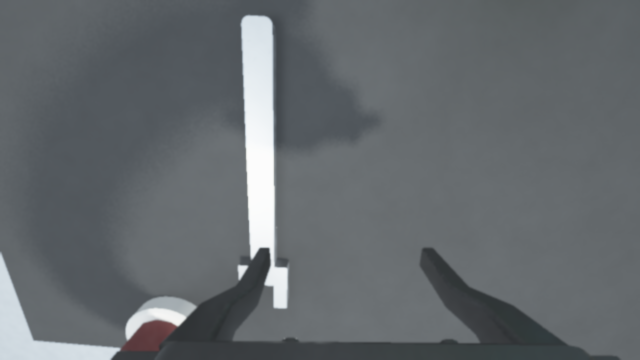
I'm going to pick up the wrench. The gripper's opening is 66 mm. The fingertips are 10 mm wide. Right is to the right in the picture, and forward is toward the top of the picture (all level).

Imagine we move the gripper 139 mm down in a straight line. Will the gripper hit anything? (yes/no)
yes
